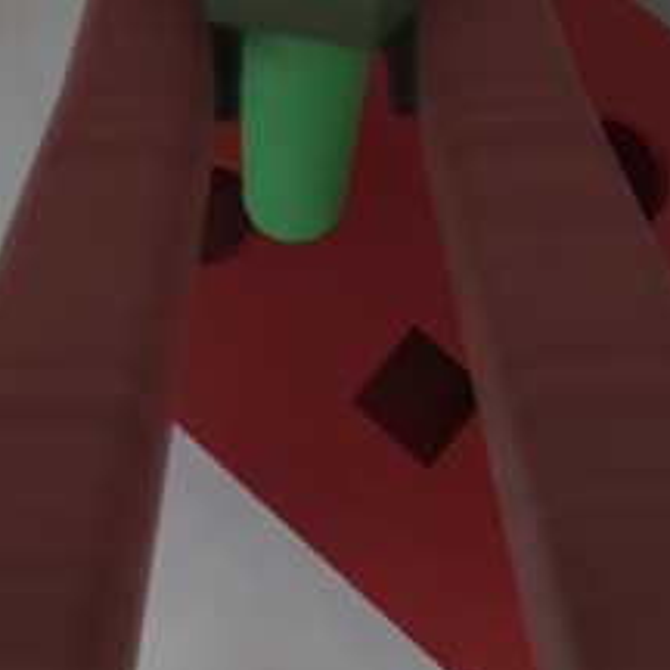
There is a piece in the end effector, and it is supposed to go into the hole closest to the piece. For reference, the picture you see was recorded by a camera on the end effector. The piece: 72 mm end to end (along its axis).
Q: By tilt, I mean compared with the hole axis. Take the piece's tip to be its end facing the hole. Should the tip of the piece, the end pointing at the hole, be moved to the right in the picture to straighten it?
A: Yes
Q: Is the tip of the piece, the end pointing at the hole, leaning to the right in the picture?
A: No
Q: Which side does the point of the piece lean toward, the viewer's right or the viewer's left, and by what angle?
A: The viewer's left, 4°
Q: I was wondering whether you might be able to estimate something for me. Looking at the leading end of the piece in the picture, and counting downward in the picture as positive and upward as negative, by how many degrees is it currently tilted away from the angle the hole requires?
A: +16°
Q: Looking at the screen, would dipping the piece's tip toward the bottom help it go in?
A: No
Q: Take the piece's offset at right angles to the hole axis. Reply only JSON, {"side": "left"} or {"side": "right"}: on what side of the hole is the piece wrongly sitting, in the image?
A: {"side": "right"}
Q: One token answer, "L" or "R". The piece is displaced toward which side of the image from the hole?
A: R
